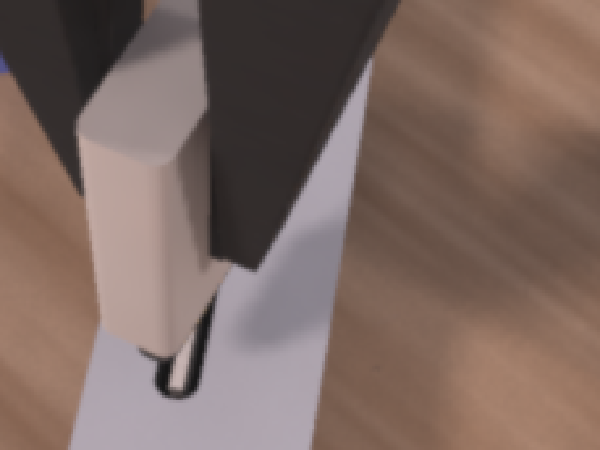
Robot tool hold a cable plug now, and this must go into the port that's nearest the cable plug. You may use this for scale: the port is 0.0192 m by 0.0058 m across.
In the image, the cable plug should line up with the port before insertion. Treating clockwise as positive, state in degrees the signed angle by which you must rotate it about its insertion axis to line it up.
-17.7°
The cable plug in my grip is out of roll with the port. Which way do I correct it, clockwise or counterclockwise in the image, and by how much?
Counterclockwise, by 17.7°.
